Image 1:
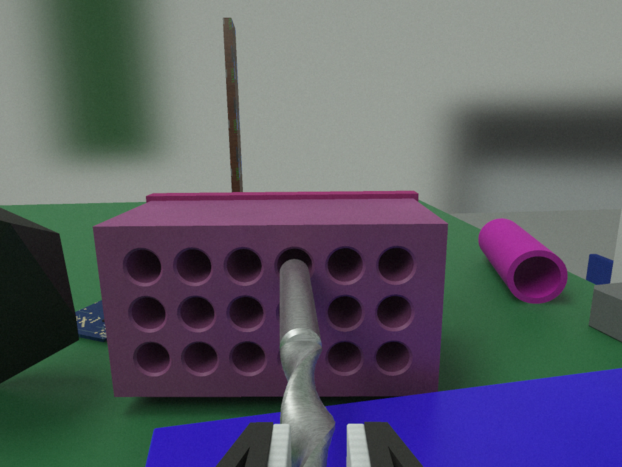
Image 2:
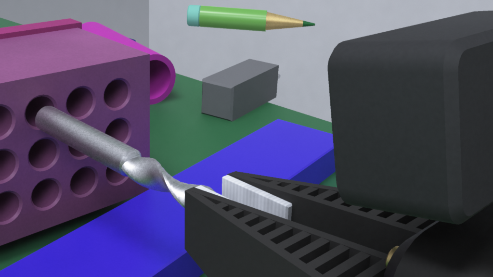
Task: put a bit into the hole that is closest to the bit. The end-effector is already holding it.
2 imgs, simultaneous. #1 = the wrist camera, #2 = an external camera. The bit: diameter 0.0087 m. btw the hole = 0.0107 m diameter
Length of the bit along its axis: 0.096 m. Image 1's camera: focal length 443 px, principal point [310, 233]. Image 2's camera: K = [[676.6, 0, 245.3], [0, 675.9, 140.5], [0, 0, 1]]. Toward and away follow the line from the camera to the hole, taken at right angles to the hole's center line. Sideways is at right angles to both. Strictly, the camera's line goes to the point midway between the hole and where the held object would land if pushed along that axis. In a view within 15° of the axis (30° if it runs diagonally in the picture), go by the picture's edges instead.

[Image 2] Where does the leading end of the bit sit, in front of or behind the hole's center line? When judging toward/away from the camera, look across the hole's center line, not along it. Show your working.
Image 2: leading end at [44, 117], hole at [41, 112]
Image 1: leading end at [294, 271], hole at [294, 266]
Let g be the gap along the axis, d the offset away from image 2's camera, and s the offset downward in image 2
s ≈ 0.9 mm
In image 2 it looks 1.7 mm out along the axis: 0.57 g + 0.82 d = 1.7
In image 1 it looks 0.2 mm across the axis (right is positive): 0.88 d - 0.47 s = 0.2
Solving: g = 2.0 mm, d = 0.7 mm
So: Behind
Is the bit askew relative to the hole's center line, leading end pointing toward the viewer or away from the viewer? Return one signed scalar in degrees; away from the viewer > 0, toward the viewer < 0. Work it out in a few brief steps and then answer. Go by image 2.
If it were straight, the bit would be seen about 35° from end-on
It's seen about 41° from end-on
Its tail end leans 41 - 35 = 6° away from the viewer, so its leading end points toward the viewer
So: -6
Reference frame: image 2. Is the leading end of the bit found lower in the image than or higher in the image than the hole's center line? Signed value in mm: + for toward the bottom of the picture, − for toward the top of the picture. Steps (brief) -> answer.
Leading end at [44, 117], hole at [41, 112]
Gap along the axis ≈ 2.1 mm
Pushed straight in, it lands at [41, 115]
Its miss has a component of 2.7 px toward the bottom of the picture
Scale that way ≈ 3.02 px/mm
Offset = 2.7 / 3.02 = 0.9 mm
So: 0.9
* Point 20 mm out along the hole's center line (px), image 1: [290, 289]
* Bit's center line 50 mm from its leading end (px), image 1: [302, 367]
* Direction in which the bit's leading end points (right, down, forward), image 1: [-0.07, -0.28, 0.96]
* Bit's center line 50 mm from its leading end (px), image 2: [147, 172]
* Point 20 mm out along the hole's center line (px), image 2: [74, 130]
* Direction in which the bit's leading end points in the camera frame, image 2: [-0.76, -0.34, 0.55]
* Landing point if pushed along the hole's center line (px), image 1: [294, 269]
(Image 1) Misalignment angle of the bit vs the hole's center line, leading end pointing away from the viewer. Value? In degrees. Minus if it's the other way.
-2
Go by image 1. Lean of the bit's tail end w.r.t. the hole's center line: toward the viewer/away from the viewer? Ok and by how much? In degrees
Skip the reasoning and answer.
Away, 2°
